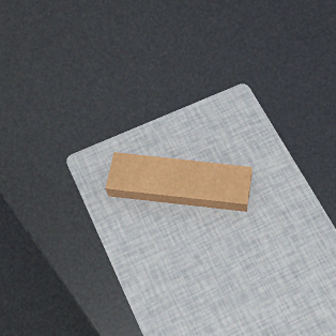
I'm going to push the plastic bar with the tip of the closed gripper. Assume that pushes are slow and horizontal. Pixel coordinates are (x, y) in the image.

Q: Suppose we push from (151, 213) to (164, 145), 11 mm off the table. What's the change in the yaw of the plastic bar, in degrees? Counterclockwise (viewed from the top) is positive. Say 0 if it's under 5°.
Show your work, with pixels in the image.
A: In the image, it goes mostly up.
The center of mass is at (179, 181).
The push's line passes left of the center of mass.
Pushing up, left of the center of mass, turns it clockwise.
Answer: -52
